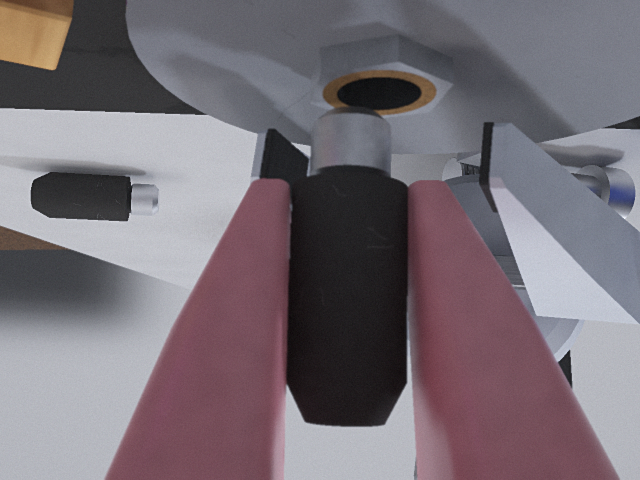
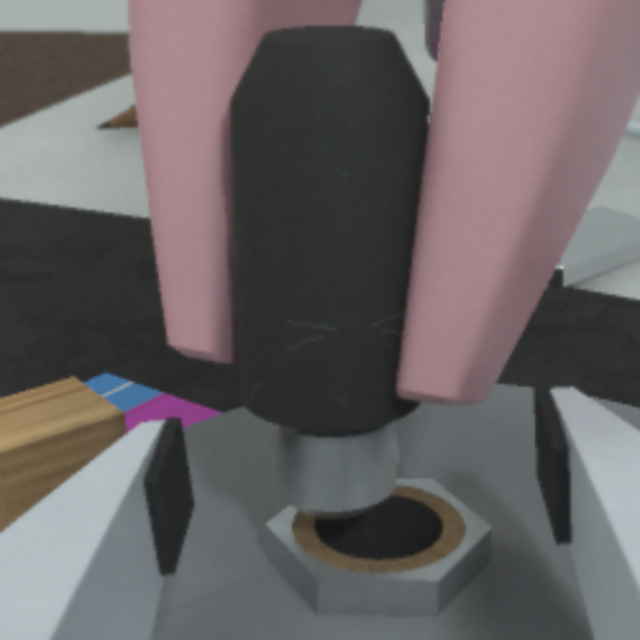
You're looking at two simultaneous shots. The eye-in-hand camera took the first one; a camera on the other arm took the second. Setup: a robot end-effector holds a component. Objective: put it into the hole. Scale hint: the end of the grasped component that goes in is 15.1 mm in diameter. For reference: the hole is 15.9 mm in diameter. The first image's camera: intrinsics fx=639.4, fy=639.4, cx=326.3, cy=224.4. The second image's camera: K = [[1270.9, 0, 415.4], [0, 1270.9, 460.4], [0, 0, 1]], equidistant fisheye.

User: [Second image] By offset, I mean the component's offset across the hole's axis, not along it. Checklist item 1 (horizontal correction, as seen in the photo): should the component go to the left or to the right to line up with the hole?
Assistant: Right
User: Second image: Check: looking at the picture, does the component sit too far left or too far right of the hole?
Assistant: Too far left
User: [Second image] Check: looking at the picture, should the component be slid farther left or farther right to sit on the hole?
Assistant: Farther right
